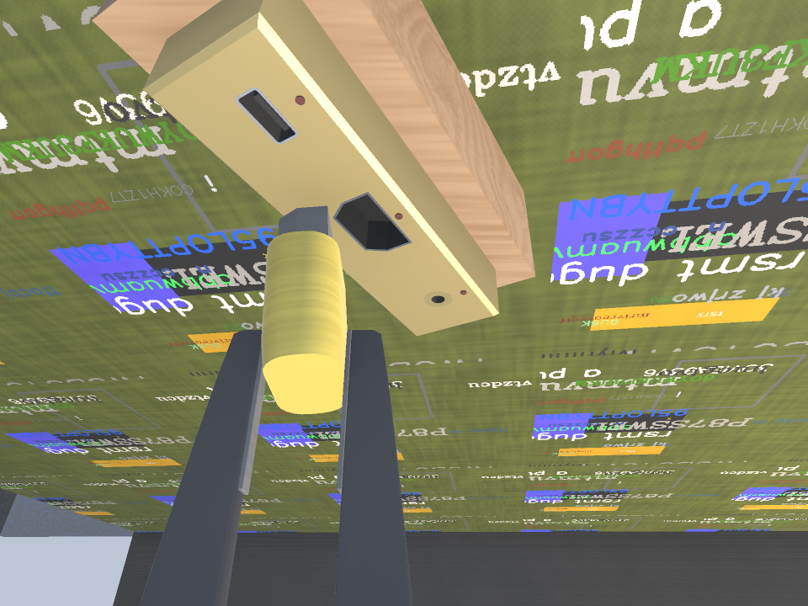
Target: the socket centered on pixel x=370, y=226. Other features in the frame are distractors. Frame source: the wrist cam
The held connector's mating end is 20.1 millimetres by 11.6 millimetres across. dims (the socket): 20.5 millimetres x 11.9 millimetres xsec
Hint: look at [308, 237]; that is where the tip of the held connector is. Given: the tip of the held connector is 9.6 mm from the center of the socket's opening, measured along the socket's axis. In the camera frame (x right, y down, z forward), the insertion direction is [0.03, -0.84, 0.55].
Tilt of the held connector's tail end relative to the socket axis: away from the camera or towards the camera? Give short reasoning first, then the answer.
If it were straight, the held connector would be seen about 51° from end-on
It's seen about 47° from end-on
Its tail end leans 51 - 47 = 4° towards the camera, so its tip points away from the camera
=> Towards
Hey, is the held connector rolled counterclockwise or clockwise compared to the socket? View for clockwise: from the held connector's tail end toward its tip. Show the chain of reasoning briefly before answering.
Across its tip, its midline runs from [284, 239] to [332, 235]
Matched to the socket, that would run from [290, 246] to [327, 227]
So it's rolled about 30° clockwise
=> Clockwise
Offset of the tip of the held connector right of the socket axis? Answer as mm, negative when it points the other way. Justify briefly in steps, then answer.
Tip at [308, 237], socket at [370, 226]
Gap along the axis ≈ 9.6 mm
Pushed straight in, it lands at [313, 208]
Its miss has a component of 58.6 px left
Scale that way ≈ 3.92 px/mm
Offset = 58.6 / 3.92 = 14.9 mm
=> -14.9
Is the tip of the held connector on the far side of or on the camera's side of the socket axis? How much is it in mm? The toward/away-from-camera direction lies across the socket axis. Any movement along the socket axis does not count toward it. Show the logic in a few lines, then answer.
Tip at [308, 237], socket at [370, 226]
Gap along the axis ≈ 9.6 mm
Pushed straight in, it lands at [313, 208]
Its miss has a component of 10.5 px towards the camera
Scale that way ≈ 2.61 px/mm
Offset = 10.5 / 2.61 = 4.0 mm
=> Camera's side, 4.0 mm
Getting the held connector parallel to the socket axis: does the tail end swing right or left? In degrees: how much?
Left, 7°
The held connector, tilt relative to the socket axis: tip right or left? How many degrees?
Left, 7°
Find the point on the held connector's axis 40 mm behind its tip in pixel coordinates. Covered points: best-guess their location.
[307, 384]
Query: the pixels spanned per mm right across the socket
3.8
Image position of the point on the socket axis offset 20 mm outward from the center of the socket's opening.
[365, 289]
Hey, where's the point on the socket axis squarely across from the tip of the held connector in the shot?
[367, 255]
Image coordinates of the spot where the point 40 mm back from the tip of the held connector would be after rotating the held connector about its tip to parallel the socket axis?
[284, 390]
